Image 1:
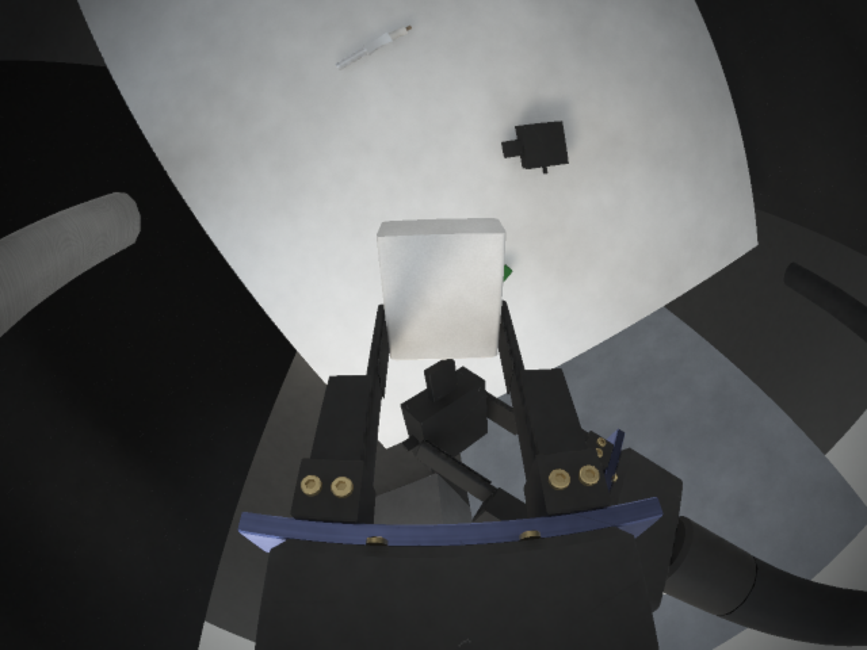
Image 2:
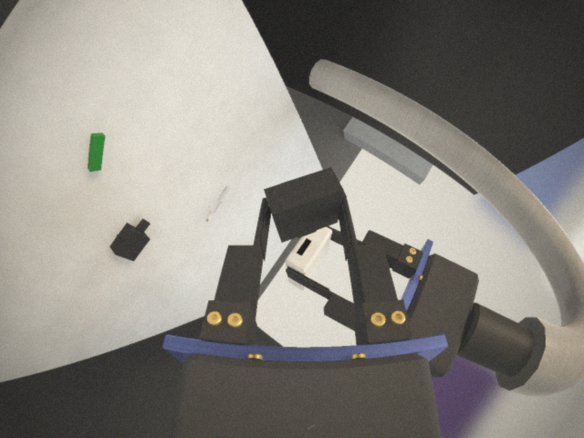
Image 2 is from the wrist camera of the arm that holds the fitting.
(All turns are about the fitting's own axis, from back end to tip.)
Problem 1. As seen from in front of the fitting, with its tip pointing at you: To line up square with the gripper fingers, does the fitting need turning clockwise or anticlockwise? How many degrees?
Anticlockwise, 20 degrees
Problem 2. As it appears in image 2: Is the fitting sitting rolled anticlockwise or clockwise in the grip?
Anticlockwise
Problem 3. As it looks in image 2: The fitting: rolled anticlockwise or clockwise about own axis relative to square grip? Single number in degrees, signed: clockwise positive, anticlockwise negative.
-20
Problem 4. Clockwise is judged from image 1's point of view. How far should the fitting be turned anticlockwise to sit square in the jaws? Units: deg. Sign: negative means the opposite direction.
20
